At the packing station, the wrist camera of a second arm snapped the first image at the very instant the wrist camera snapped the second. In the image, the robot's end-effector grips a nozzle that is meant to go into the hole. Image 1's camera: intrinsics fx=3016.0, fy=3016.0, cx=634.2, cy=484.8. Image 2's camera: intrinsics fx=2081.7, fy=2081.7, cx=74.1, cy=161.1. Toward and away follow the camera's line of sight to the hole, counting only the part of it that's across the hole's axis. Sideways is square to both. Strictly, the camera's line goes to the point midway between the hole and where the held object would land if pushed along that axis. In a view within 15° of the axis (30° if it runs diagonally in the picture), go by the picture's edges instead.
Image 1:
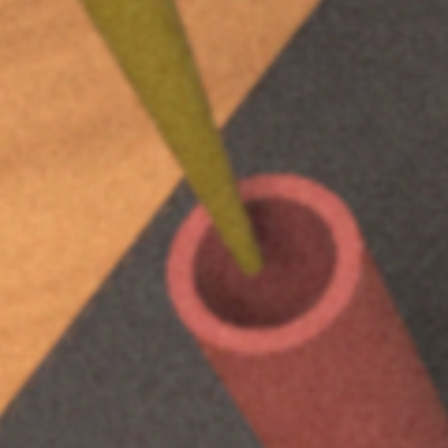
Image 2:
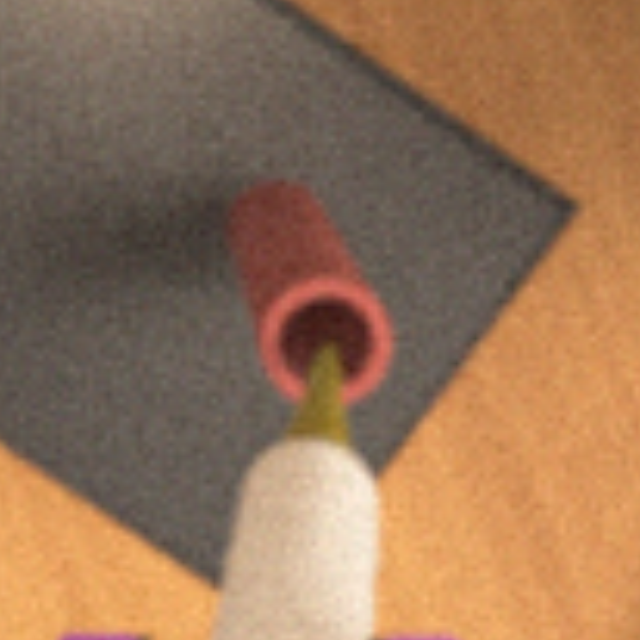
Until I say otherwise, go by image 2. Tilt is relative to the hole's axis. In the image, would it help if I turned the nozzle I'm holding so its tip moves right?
No
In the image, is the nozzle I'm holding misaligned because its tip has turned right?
Yes
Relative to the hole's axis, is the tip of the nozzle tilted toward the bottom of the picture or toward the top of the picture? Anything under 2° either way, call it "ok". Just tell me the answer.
ok
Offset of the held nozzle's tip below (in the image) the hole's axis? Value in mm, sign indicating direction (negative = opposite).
1
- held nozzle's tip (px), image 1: [251, 264]
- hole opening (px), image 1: [264, 262]
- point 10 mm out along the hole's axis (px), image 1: [222, 187]
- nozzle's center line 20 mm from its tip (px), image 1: [159, 65]
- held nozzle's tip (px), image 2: [327, 351]
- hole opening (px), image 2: [325, 343]
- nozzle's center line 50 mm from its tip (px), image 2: [305, 534]
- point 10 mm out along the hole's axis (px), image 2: [337, 370]
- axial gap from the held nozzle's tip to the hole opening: 0 mm
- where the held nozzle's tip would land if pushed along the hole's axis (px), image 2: [327, 350]
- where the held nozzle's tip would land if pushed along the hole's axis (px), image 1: [252, 266]
